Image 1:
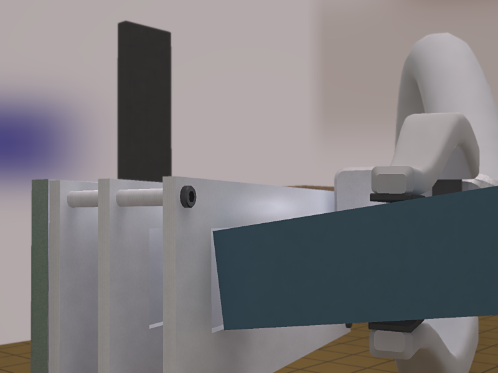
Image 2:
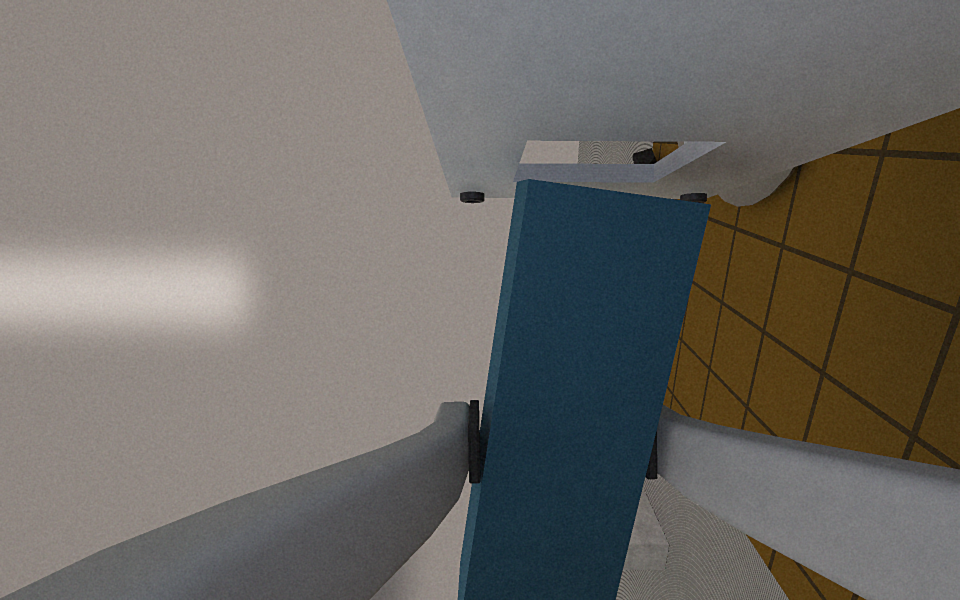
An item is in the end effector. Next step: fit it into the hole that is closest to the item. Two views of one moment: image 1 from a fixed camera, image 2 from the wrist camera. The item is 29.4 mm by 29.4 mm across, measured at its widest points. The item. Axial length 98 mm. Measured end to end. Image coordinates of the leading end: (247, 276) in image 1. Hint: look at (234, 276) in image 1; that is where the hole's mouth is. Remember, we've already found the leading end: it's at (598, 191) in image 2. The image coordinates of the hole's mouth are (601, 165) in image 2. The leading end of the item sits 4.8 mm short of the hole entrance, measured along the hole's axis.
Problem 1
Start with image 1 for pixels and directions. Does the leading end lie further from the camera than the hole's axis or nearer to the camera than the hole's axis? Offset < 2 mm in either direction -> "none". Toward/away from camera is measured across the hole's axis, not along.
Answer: none
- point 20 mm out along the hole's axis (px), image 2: (599, 272)
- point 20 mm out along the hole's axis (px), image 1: (293, 278)
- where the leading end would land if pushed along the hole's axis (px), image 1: (233, 275)
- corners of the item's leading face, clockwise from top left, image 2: (516, 181), (528, 178), (711, 204), (649, 200)
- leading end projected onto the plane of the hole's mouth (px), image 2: (599, 165)
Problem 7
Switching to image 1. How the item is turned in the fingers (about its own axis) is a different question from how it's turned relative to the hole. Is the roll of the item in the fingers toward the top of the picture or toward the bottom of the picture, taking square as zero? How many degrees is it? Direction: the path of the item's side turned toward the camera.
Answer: down, 1°
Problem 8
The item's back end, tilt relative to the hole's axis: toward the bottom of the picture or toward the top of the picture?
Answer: up
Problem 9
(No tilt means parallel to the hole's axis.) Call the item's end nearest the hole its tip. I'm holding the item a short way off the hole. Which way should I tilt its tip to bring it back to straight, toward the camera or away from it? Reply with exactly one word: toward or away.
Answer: toward
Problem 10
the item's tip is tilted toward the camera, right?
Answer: no
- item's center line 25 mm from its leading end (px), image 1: (315, 268)
